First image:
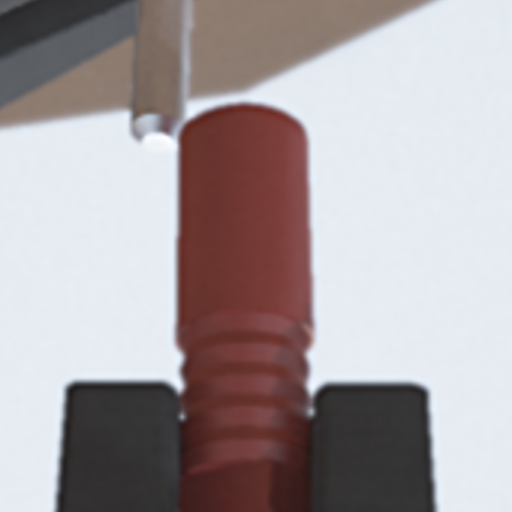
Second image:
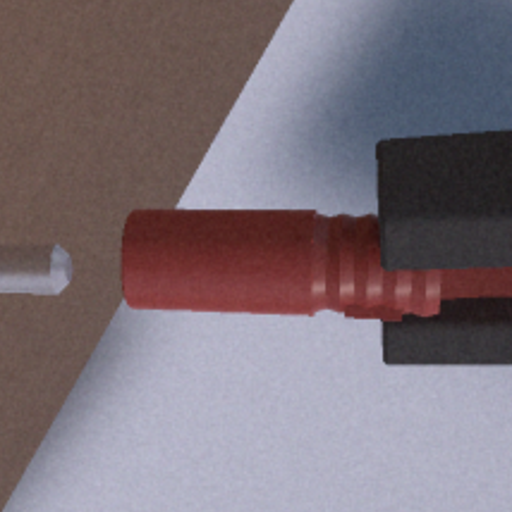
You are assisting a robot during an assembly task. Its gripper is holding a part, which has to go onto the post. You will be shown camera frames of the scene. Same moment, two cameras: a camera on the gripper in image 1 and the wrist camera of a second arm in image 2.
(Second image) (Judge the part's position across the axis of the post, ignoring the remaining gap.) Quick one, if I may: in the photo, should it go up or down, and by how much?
Down, 1 mm
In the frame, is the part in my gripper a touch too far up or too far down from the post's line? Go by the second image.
up
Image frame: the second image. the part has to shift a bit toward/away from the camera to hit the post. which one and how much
toward, 11 mm
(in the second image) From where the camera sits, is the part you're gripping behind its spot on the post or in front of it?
Behind
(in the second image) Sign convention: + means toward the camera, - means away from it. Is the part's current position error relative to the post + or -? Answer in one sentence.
The error is -.
